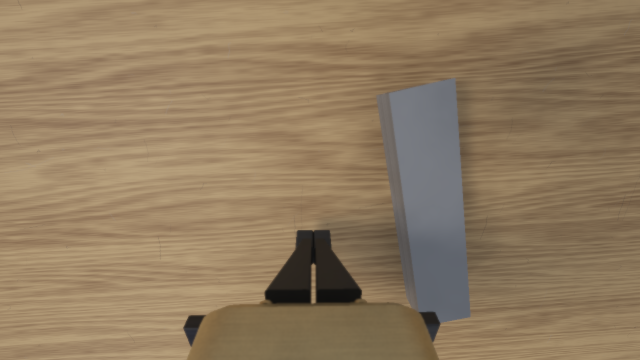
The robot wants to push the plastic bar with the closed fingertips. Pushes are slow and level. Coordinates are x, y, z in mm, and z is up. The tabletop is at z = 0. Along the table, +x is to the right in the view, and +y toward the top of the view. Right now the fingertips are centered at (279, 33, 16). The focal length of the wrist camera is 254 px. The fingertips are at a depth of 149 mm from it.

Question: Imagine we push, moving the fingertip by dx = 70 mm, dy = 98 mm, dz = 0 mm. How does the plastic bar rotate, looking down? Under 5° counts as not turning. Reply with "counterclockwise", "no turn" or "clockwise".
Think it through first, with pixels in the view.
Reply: The push goes from (313, 238) to (455, 56).
In the view, it goes mostly up.
The center of mass is at (425, 211).
The push's line passes left of the center of mass.
Pushing up, left of the center of mass, turns it clockwise.
Answer: clockwise
